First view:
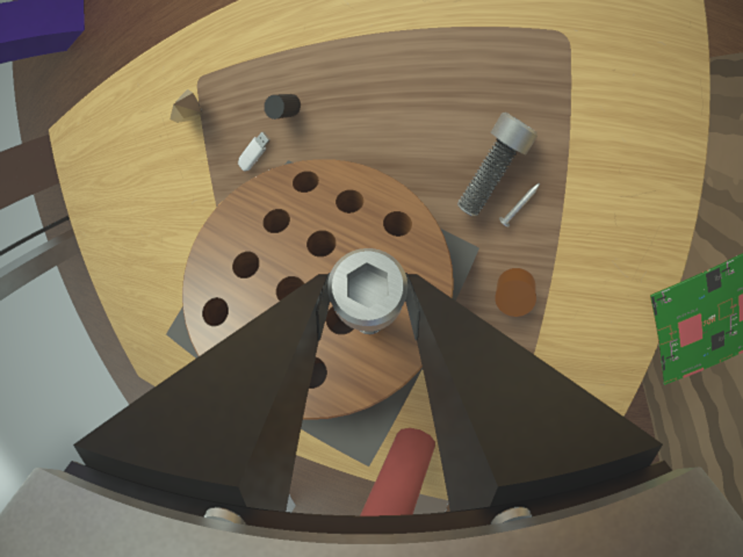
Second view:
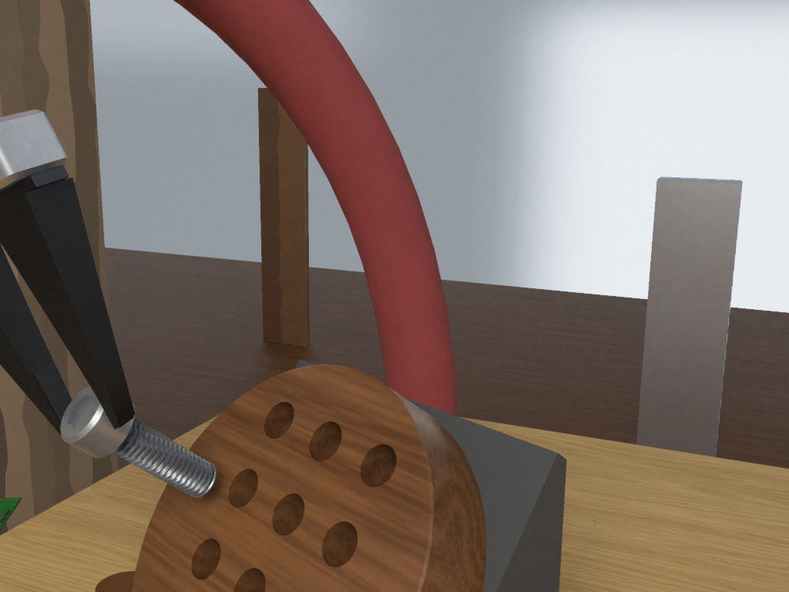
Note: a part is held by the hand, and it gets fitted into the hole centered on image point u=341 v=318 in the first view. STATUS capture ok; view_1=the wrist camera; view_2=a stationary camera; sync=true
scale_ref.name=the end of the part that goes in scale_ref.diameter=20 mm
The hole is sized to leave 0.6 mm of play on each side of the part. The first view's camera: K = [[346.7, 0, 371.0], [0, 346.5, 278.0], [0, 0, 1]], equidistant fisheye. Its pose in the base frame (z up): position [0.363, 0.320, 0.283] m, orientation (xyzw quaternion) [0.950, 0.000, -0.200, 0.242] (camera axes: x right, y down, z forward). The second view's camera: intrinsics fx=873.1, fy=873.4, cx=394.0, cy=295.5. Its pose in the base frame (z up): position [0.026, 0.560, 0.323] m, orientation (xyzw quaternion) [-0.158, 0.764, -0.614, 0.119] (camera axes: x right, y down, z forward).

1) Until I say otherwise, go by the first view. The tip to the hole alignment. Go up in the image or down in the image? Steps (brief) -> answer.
Tip at (369, 318), hole at (341, 318)
Gap along the axis ≈ 12.2 mm
Pushed straight in, it lands at (369, 323)
Its miss has a component of 3.9 px down in the image
Scale that way ≈ 1.51 px/mm
Offset = 3.9 / 1.51 = 2.6 mm
Answer: Up
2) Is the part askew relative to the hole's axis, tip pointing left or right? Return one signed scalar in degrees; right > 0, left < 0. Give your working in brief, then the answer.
Tip at (369, 318)
50 mm back along its center line: (368, 302)
If it were straight, that would be at (369, 293)
The difference has a component of 1.0 px left
At about 2.13 px/mm, that's 1.0 / 2.13 = 0.5 mm
Its rear end leans asin(0.5 / 50) = 1° that way, so its tip points right
Answer: 1
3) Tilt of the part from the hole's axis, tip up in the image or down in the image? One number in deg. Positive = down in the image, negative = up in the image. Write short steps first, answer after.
Tip at (369, 318)
50 mm back along its center line: (368, 302)
If it were straight, that would be at (369, 293)
The difference has a component of 8.0 px down in the image
At about 2.03 px/mm, that's 8.0 / 2.03 = 3.9 mm
Its rear end leans asin(3.9 / 50) = 4° that way, so its tip points up in the image
Answer: -4
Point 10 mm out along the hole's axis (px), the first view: (340, 315)
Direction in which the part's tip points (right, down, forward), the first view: [0.00, 0.27, 0.96]
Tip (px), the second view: (203, 481)
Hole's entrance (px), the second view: (243, 488)
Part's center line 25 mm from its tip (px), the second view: (169, 461)
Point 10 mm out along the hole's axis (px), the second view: (229, 481)
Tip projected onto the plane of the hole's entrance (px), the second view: (220, 488)
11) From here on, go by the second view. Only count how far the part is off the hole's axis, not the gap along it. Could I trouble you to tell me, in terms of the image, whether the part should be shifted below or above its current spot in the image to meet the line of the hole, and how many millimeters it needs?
Above, 5.1 mm
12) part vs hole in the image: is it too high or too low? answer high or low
low
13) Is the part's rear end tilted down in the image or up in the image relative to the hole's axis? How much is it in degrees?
4 degrees up
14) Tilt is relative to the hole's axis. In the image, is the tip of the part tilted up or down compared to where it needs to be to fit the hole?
down
